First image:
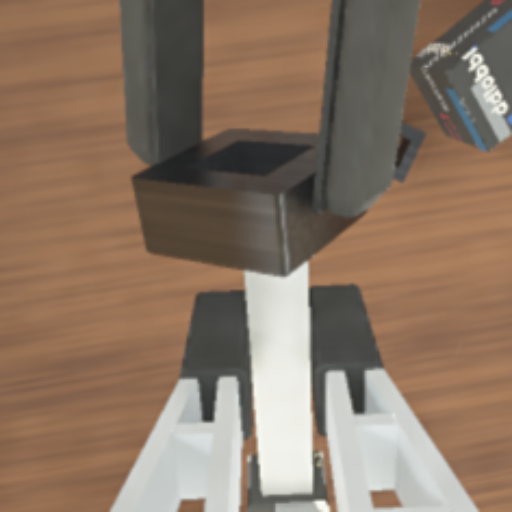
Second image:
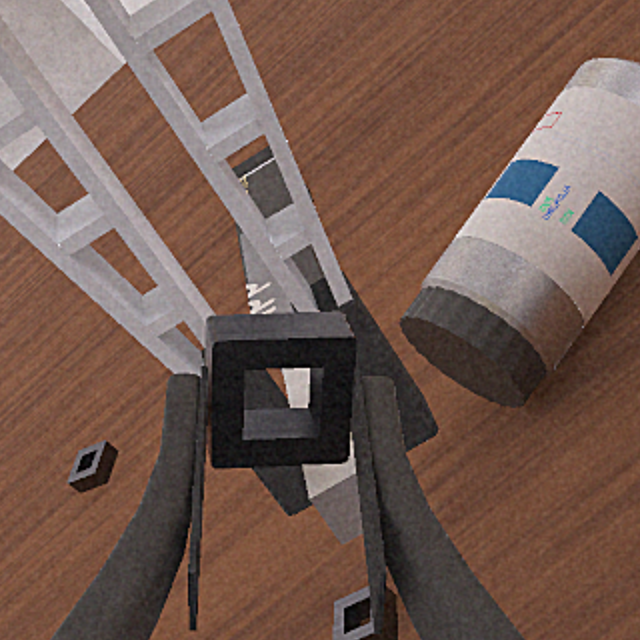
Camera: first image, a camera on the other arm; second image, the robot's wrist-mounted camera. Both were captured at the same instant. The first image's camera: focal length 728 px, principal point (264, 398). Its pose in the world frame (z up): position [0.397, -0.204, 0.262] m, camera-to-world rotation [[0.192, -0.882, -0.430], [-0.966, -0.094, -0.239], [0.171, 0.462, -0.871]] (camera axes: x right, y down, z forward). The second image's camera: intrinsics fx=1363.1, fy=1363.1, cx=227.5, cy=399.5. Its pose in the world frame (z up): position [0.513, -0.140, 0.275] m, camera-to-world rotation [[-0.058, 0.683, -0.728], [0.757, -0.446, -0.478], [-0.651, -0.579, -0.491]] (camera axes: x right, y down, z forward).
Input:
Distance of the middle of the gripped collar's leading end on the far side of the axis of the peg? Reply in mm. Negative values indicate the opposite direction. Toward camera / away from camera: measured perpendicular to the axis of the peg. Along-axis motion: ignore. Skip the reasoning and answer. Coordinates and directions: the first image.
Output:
-25.5
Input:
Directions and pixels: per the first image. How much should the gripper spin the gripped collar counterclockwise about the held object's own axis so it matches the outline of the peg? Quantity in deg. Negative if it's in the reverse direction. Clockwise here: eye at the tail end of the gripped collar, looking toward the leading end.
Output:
33
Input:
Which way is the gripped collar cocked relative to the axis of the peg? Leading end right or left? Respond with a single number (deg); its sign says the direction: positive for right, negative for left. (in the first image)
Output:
3
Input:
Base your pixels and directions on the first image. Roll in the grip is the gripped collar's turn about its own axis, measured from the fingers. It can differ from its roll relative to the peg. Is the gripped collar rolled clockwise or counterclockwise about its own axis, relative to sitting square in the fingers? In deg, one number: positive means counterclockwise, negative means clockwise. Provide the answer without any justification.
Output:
-1
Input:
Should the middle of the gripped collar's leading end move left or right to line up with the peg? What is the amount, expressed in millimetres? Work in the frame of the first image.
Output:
1.9 mm right
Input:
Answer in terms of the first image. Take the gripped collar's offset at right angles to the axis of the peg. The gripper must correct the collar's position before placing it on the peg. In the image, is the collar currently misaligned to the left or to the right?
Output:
To the left
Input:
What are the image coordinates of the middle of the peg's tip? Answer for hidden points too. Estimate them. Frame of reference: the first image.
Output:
(271, 176)
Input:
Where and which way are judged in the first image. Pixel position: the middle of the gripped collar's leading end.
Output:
(259, 232)
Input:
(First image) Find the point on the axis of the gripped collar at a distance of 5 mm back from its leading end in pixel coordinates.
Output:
(254, 188)
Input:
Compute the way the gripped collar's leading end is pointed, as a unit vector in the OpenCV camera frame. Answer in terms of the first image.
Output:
[0.10, 0.82, 0.56]
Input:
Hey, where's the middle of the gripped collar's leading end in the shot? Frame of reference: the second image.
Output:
(273, 375)
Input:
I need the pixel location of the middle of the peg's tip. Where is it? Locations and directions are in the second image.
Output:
(353, 506)
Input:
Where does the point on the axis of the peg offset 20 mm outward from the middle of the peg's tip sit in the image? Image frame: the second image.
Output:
(374, 585)
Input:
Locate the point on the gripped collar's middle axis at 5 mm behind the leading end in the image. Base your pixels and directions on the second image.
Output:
(278, 392)
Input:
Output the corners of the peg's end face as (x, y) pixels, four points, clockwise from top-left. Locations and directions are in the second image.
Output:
(309, 499), (365, 467), (397, 514), (341, 545)
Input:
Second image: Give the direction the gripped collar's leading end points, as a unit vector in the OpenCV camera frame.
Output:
[-0.12, -0.45, 0.88]
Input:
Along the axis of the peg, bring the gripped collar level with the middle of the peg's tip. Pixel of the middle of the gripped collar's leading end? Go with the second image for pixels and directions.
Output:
(271, 365)
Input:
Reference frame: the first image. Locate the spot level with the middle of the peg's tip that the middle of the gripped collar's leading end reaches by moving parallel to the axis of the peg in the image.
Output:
(261, 260)
